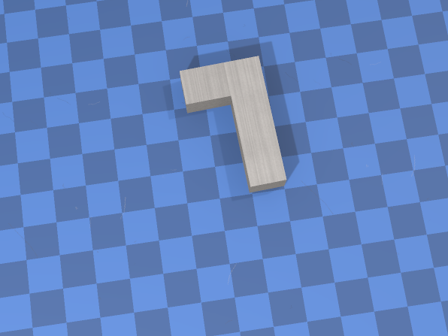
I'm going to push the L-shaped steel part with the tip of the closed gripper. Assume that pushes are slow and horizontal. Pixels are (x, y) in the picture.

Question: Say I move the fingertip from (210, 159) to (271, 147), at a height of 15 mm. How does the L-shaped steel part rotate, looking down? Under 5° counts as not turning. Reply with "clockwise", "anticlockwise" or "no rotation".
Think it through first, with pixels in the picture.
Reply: In the picture, it goes mostly right.
The center of mass is at (241, 114).
The push's line passes below the center of mass.
Pushing right, below the center of mass, turns it counterclockwise.
Answer: anticlockwise
